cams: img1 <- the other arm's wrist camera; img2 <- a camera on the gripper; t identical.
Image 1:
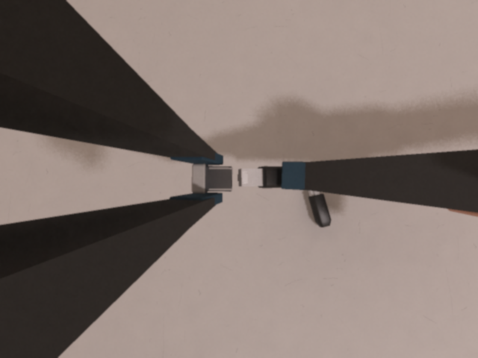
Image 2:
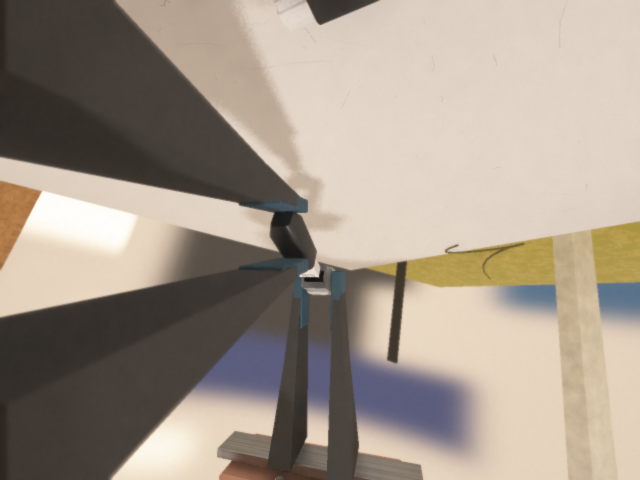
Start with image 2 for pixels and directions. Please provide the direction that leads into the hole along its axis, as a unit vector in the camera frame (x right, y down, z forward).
[0.22, 0.31, 0.92]
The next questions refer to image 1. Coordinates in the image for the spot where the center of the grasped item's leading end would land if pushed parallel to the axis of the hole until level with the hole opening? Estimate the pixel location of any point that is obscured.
[232, 177]
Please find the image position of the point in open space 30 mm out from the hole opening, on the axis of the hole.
[278, 179]
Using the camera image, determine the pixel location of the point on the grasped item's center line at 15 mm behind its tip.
[260, 177]
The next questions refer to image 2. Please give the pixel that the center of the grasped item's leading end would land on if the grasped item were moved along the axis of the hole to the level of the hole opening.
[312, 273]
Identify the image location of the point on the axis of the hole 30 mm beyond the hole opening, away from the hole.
[298, 265]
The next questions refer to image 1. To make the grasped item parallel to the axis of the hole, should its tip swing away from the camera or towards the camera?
Away
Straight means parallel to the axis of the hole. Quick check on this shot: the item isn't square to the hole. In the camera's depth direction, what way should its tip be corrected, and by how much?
Away from the camera, 19°
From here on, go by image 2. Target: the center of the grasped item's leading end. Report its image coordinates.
[310, 272]
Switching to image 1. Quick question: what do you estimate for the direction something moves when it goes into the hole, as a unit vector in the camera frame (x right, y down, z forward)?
[-1.00, -0.01, -0.01]
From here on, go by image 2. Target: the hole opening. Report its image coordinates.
[313, 276]
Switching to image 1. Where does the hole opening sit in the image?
[231, 178]
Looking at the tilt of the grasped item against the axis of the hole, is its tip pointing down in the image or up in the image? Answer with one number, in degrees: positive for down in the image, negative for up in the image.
1
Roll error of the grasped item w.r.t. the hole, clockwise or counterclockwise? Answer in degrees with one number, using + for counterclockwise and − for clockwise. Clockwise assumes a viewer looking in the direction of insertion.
0
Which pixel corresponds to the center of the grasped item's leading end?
[239, 177]
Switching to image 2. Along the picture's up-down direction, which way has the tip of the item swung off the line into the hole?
Downward
